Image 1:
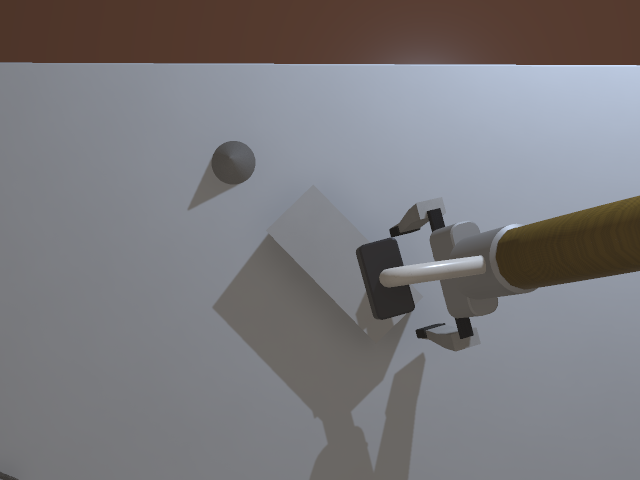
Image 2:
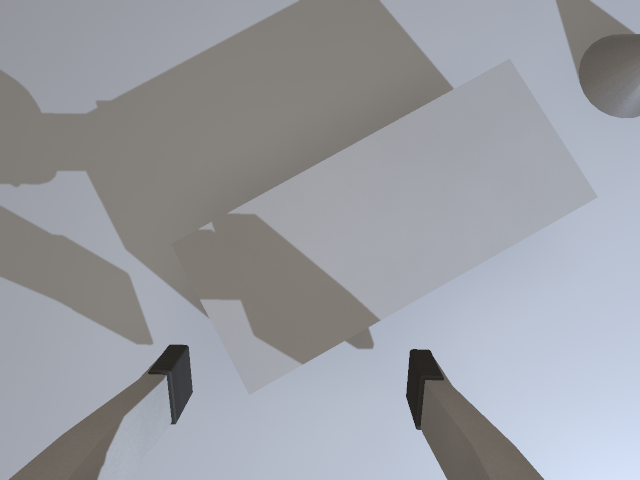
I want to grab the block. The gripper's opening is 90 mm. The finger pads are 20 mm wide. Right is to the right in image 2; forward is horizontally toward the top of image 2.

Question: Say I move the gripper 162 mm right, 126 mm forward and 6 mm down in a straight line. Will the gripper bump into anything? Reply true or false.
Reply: true
